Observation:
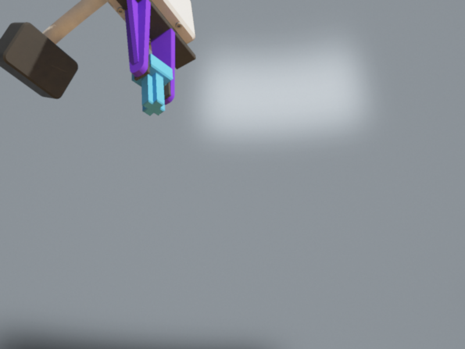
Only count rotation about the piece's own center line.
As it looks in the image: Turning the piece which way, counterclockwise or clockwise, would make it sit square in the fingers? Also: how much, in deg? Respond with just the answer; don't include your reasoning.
12° clockwise

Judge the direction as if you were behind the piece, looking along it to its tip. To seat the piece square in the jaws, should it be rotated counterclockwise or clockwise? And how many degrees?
12° counterclockwise
